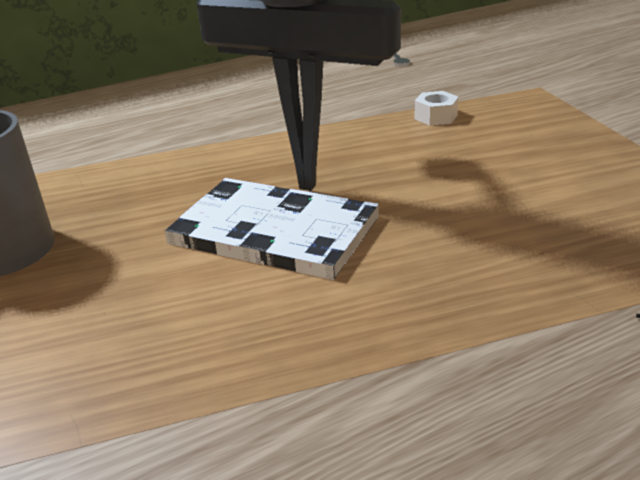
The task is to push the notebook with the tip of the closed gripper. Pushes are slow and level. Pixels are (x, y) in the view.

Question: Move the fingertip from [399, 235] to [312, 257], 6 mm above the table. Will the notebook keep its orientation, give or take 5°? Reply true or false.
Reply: false
